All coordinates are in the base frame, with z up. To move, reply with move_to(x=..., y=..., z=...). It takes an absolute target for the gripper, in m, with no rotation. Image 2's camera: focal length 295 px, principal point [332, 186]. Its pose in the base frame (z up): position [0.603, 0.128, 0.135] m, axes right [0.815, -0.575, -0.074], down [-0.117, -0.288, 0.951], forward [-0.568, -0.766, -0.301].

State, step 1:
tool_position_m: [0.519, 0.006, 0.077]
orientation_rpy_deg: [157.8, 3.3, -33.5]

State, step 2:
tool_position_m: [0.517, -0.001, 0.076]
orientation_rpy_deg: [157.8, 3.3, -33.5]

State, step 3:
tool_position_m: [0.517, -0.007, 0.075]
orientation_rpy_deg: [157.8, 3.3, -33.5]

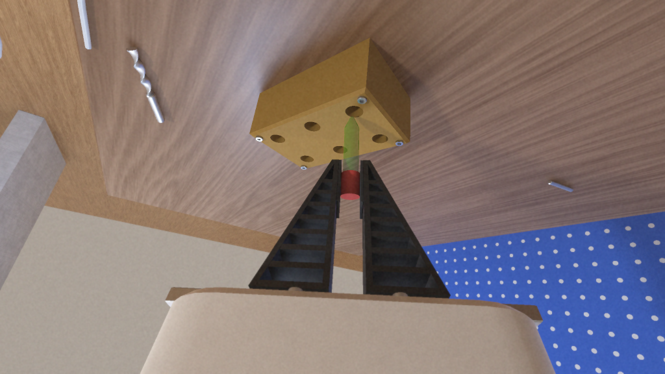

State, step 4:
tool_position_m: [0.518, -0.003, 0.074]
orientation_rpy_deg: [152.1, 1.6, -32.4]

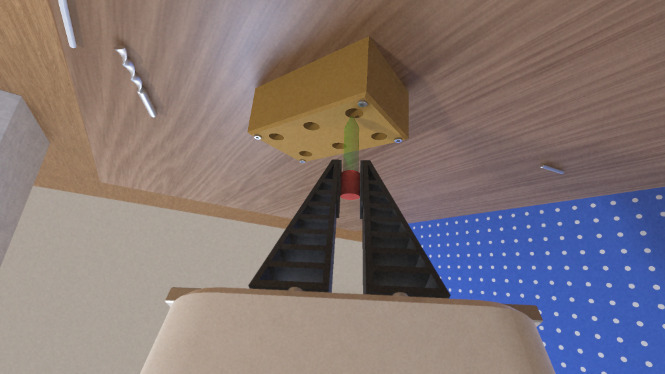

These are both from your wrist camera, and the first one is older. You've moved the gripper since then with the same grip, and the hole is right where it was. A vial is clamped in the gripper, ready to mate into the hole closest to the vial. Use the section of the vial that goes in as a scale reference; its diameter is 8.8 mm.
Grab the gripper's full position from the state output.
[0.518, -0.003, 0.074]
